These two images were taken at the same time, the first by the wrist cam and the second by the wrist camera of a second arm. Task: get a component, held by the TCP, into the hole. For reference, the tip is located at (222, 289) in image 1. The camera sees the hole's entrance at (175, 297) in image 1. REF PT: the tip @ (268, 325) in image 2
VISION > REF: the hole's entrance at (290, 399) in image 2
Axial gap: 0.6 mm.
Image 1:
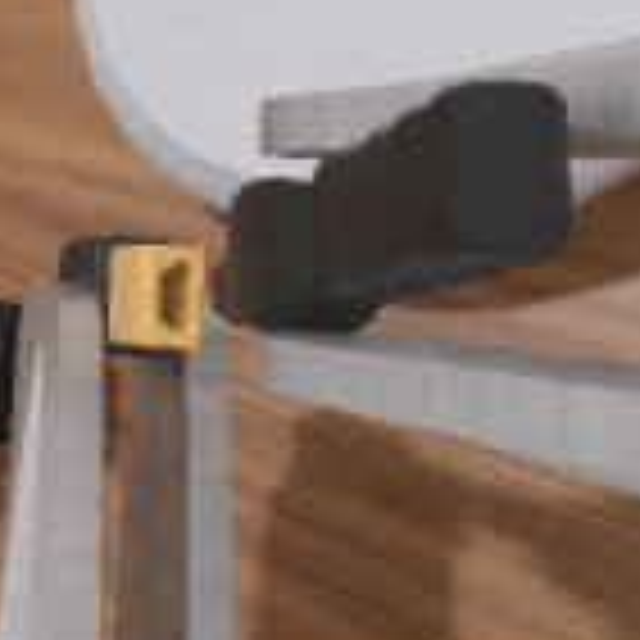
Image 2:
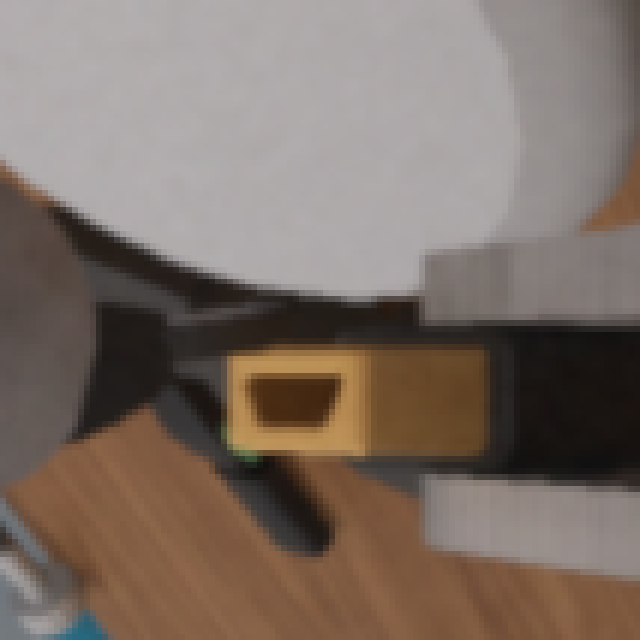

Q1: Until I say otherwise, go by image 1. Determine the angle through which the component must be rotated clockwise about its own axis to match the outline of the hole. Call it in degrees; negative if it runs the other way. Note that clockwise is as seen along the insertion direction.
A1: 0
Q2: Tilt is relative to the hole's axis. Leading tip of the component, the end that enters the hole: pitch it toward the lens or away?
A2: Toward the lens
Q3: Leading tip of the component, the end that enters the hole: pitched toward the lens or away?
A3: Away
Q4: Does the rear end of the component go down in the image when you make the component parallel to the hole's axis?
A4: Yes
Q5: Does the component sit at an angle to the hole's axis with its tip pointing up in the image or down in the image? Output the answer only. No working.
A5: Down
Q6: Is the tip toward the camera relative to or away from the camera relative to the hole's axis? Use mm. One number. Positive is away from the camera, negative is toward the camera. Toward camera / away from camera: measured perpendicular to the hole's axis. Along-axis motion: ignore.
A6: 4.8
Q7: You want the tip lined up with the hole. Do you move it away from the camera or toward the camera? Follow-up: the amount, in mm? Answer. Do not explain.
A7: Toward, 4.8 mm
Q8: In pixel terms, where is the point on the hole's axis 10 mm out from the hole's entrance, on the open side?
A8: (218, 297)
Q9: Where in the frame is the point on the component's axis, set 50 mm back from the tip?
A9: (439, 196)
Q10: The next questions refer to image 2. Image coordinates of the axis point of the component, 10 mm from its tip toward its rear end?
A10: (130, 349)
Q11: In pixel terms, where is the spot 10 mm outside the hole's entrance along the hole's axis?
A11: (161, 400)
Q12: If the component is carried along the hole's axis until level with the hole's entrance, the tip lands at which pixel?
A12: (275, 325)
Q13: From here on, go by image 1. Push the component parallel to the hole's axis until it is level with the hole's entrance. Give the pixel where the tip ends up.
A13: (220, 289)
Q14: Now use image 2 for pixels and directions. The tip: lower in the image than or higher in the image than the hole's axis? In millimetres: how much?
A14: Higher, 4.7 mm
